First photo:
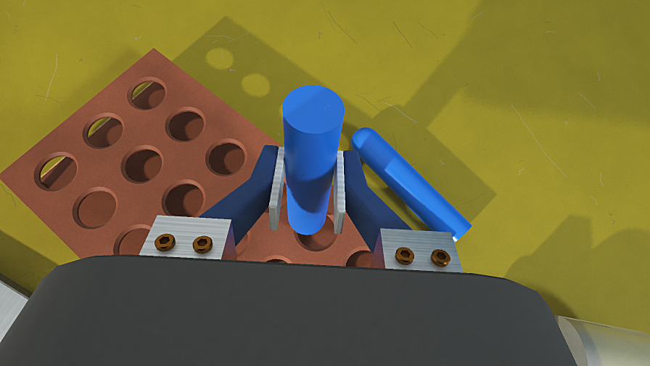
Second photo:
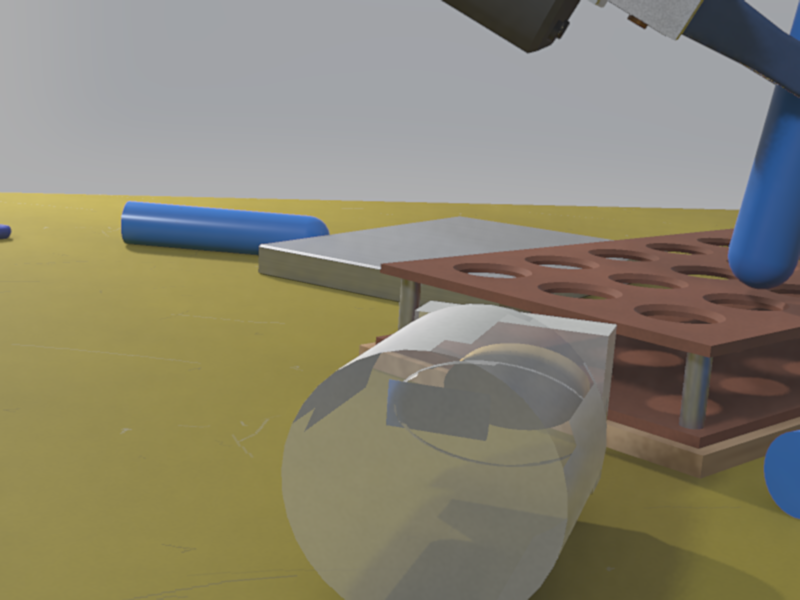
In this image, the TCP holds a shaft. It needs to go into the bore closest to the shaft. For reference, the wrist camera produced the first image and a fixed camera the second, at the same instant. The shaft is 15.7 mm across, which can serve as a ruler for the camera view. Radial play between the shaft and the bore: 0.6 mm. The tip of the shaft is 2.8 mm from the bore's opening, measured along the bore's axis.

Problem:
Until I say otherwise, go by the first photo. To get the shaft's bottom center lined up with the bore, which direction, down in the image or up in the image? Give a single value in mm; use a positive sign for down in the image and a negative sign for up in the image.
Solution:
2
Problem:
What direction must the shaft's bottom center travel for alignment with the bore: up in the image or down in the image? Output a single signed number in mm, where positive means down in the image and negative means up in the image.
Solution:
2
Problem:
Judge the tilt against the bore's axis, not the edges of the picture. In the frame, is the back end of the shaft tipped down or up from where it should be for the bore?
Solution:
up
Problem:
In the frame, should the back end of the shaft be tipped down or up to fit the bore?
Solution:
down
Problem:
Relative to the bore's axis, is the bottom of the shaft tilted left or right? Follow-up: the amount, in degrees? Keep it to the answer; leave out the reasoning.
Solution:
2 degrees left
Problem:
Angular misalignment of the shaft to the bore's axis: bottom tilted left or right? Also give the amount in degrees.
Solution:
2 degrees left
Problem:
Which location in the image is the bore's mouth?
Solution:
(315, 229)
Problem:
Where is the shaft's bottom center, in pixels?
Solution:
(306, 223)
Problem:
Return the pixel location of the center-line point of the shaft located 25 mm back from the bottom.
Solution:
(308, 196)
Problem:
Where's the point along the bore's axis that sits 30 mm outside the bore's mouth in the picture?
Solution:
(316, 209)
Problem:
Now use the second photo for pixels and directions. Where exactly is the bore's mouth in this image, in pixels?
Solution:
(745, 301)
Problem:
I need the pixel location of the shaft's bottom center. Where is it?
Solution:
(753, 287)
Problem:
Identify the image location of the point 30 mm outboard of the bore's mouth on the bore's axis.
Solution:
(762, 171)
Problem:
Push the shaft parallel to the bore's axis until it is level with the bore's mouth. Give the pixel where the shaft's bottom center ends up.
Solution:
(752, 299)
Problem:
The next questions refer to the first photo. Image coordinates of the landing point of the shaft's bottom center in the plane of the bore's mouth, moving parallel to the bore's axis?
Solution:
(306, 224)
